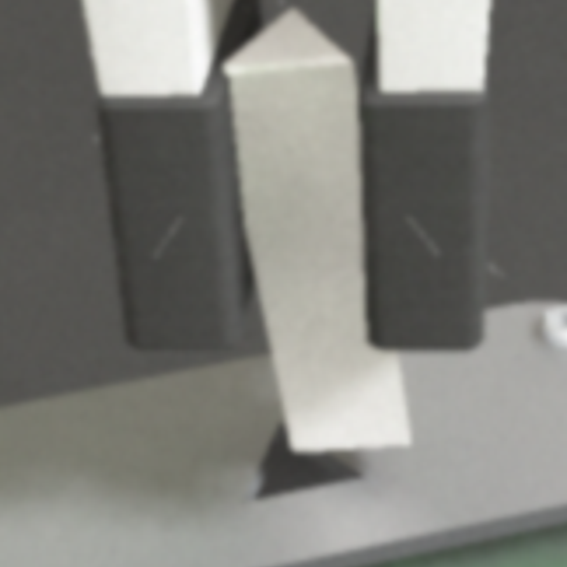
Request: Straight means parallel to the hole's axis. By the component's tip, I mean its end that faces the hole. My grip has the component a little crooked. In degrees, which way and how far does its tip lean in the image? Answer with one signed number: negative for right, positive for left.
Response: -5°
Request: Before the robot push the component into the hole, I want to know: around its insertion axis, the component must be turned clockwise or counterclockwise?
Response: Counterclockwise
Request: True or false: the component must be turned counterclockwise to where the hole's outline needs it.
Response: True
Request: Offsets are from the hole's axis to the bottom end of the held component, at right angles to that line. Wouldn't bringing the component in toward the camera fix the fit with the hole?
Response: Yes
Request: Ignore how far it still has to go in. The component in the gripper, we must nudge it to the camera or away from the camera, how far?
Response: To the camera, 1 mm.
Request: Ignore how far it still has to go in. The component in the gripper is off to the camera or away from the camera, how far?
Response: Away from the camera, 1 mm.
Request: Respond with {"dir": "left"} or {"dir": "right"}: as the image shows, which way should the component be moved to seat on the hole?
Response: {"dir": "left"}
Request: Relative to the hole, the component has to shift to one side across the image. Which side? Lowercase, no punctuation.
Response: left
